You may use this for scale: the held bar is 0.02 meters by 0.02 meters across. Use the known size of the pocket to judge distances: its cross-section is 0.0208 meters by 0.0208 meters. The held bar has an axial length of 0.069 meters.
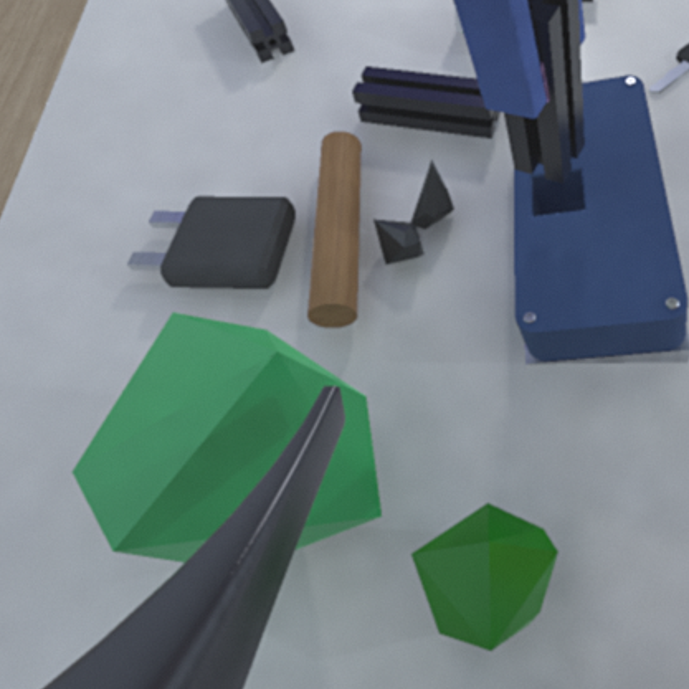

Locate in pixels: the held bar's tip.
(549, 157)
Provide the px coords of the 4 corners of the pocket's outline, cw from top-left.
(531, 176), (581, 169), (585, 208), (532, 215)
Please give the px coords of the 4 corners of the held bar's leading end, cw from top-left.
(536, 132), (584, 145), (563, 183), (514, 169)
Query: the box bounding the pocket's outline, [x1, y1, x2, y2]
[531, 169, 585, 215]
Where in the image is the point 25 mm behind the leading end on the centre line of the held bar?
(544, 108)
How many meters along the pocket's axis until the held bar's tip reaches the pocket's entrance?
0.020 m
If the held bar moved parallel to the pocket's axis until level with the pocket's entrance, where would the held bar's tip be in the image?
(557, 191)
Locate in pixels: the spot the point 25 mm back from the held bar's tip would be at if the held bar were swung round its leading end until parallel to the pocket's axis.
(538, 107)
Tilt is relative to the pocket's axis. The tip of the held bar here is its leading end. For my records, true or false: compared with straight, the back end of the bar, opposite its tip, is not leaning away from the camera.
True
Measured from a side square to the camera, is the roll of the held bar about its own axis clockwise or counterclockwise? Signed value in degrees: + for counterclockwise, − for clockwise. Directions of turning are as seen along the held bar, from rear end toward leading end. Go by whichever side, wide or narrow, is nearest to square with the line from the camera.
-29
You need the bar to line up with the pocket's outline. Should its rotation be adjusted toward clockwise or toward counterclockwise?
It should be adjusted toward counterclockwise.
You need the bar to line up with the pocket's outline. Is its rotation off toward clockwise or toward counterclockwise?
It's off toward clockwise.
